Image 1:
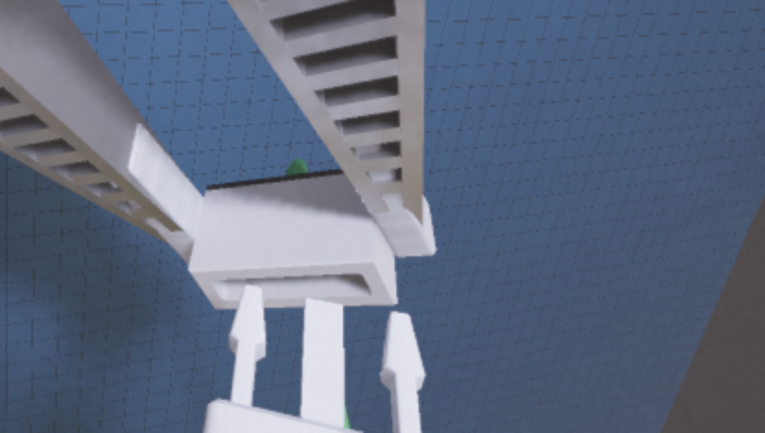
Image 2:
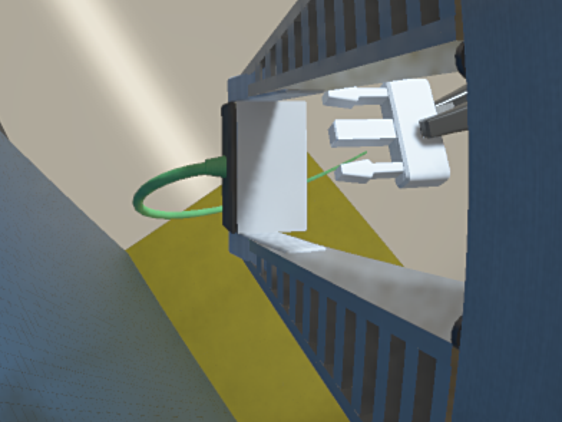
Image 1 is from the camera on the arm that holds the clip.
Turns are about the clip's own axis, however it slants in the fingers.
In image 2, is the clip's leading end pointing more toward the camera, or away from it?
toward

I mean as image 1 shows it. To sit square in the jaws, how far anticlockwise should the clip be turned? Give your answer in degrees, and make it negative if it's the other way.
27

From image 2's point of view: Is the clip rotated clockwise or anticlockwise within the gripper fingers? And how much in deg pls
27 degrees anticlockwise

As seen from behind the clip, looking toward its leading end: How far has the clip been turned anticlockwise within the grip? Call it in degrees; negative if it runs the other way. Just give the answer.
-27
